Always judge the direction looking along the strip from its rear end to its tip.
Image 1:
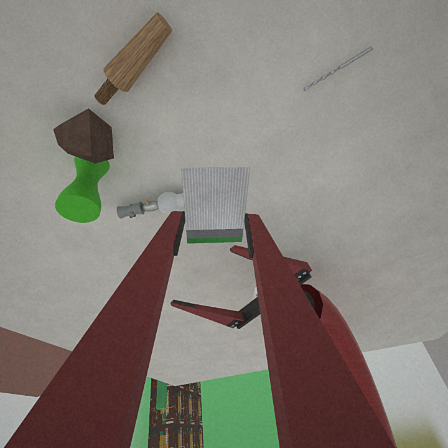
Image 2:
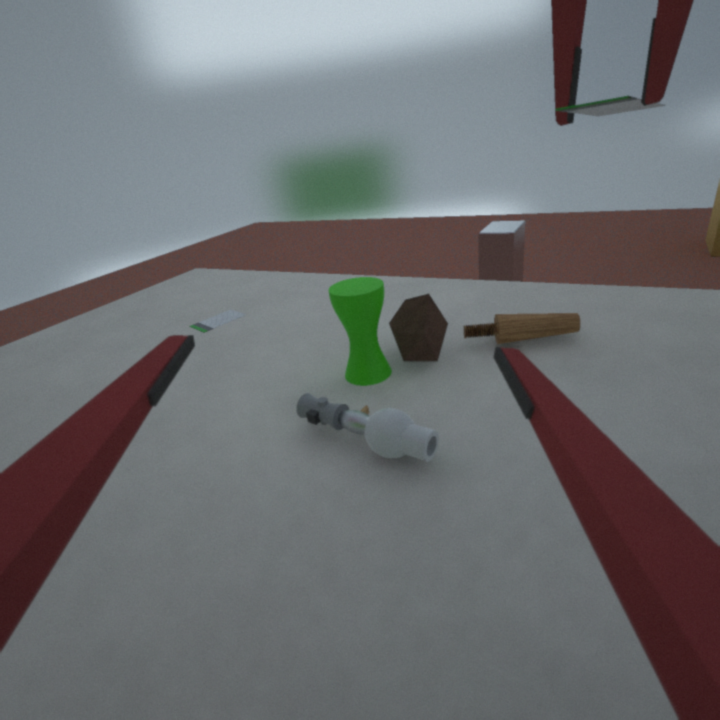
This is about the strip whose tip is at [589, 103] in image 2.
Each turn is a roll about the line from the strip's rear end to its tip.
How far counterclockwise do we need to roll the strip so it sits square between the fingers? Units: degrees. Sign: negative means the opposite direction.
-5
